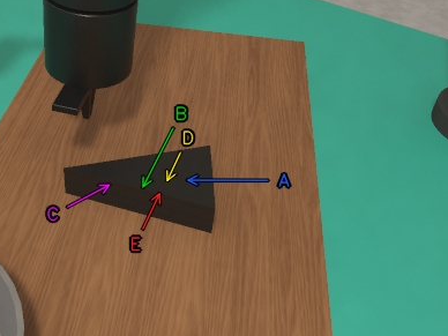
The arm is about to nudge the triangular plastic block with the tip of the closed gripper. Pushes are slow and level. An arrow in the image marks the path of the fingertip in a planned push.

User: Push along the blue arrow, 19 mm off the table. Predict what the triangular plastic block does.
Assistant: It slides along with almost no turn.
